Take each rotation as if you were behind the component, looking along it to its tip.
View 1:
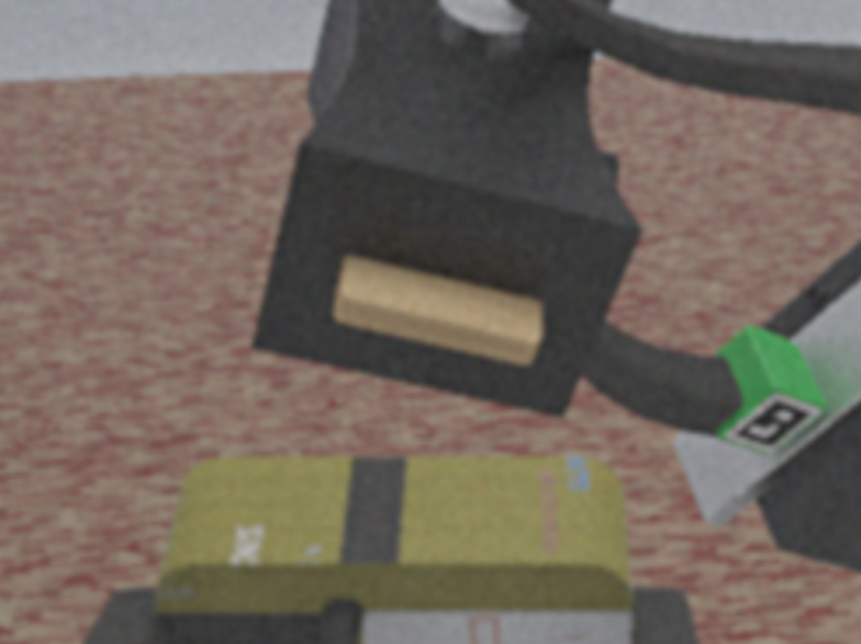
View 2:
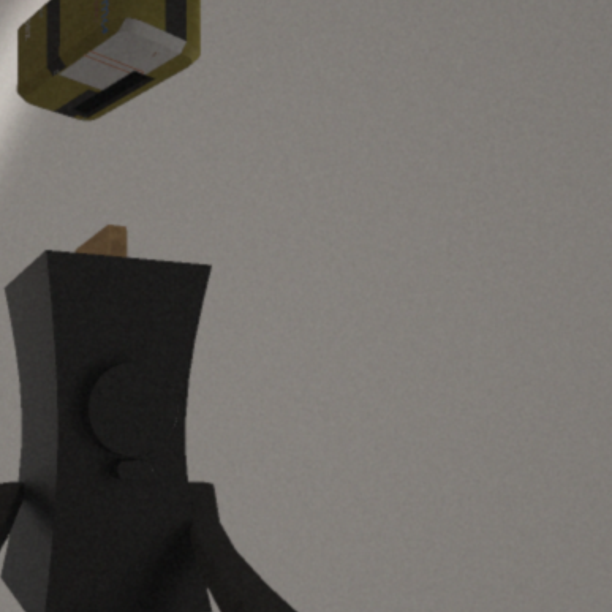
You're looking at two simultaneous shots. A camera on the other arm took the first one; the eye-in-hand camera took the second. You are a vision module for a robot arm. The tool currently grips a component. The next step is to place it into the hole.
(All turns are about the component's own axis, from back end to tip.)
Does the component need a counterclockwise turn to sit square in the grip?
yes
